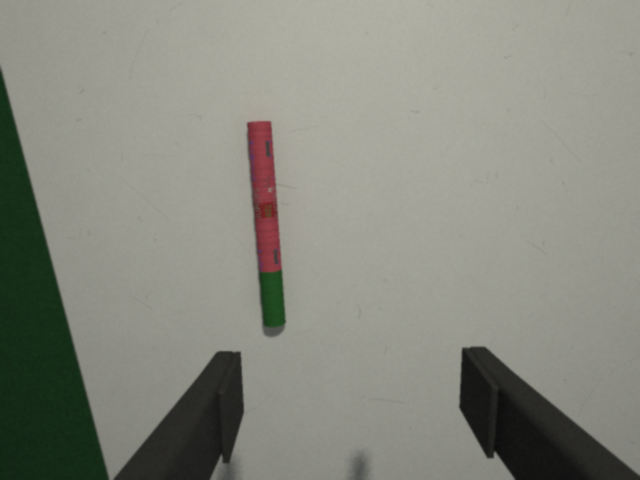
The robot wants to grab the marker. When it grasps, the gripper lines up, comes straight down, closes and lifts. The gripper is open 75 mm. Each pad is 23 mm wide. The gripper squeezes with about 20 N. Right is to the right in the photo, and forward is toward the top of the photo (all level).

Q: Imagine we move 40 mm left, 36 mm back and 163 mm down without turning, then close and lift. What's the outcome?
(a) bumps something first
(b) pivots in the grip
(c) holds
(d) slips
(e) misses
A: c
